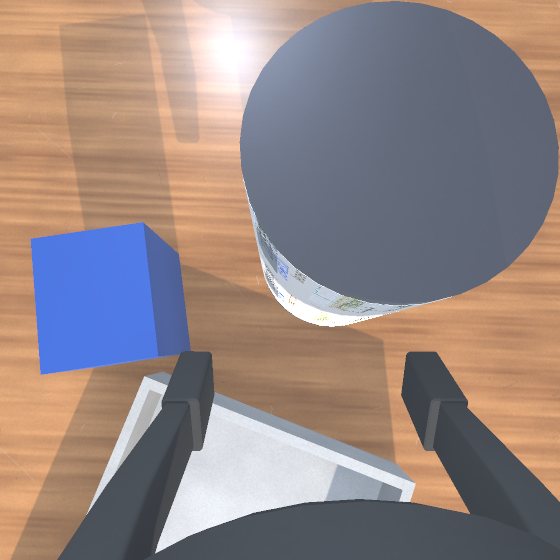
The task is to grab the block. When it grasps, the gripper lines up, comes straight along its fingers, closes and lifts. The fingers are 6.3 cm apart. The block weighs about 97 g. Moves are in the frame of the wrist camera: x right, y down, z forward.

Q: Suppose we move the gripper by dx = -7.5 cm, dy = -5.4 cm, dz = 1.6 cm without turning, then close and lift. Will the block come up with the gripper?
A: Yes
